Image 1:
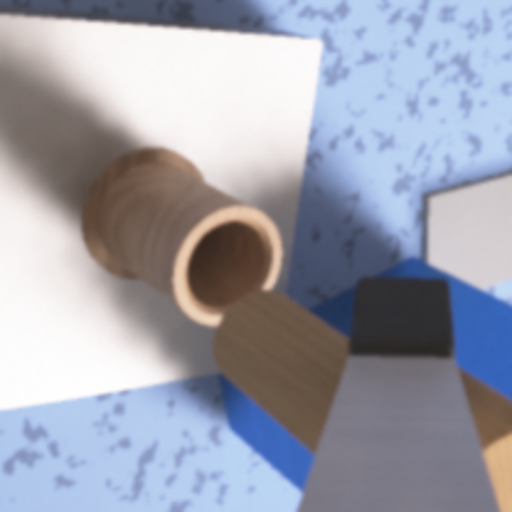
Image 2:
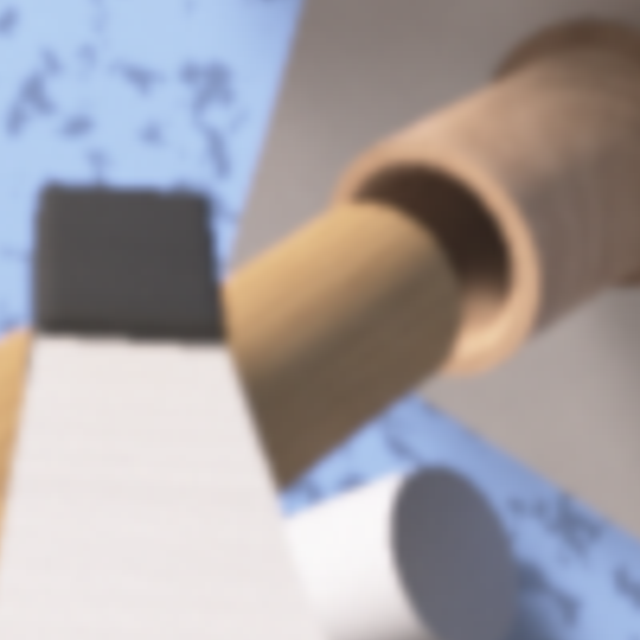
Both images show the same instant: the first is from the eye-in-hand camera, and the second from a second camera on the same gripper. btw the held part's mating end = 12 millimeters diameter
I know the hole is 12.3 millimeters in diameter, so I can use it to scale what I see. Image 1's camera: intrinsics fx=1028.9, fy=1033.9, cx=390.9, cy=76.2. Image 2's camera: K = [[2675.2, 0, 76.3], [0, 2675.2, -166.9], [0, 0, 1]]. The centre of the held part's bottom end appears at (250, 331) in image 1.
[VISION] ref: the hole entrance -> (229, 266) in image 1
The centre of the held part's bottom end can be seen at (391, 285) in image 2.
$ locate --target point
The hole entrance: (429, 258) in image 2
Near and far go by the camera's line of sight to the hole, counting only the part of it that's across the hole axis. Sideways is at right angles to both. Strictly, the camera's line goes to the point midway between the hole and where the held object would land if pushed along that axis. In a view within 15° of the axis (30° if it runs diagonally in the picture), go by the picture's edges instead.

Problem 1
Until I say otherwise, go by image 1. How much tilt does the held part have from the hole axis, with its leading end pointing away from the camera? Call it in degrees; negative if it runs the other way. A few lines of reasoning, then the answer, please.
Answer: If it were straight, the held part would be seen about 40° from end-on
It's seen about 37° from end-on
Its back end leans 40 - 37 = 3° nearer to the camera, so its leading end points further from the camera
Answer: 3
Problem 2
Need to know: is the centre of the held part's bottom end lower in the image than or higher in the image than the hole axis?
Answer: lower
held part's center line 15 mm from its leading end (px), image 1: (313, 380)
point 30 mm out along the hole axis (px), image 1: (364, 352)
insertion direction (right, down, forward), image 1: [-0.63, -0.18, 0.76]
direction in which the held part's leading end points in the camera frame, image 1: [-0.59, -0.18, 0.79]
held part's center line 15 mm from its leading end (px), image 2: (264, 376)
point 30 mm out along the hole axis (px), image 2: (161, 419)
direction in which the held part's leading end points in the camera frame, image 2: [0.59, -0.22, 0.78]
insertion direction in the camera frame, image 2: [0.63, -0.20, 0.75]
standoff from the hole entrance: 11.5 mm
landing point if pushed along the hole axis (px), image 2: (485, 229)
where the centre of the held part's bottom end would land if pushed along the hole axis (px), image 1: (205, 298)
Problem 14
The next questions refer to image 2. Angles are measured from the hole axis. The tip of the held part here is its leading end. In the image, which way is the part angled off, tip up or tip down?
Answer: Tip up
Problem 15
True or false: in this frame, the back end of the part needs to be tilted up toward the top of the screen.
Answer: True
